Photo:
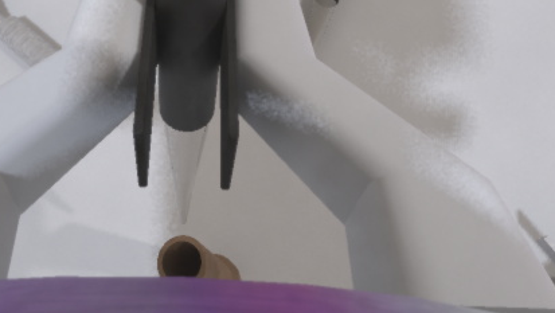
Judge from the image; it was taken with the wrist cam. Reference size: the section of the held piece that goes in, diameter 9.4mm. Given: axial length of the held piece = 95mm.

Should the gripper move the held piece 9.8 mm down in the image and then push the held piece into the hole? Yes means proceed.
No. Swing the held piece's rear end 12° left and 12° down in the image, pivoting on its leading end. Then make that move, and guide it straight in.
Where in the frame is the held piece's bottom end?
(182, 221)
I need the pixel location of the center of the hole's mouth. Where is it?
(181, 262)
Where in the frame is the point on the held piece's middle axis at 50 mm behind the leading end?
(186, 119)
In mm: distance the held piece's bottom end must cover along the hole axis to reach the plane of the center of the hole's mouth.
Hard to tell from nearly end-on: about 0 to 7 mm. A side view would settle it.
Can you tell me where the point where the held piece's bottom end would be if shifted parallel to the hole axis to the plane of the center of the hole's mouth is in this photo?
(183, 221)
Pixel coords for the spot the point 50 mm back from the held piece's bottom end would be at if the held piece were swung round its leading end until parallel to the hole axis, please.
(129, 172)
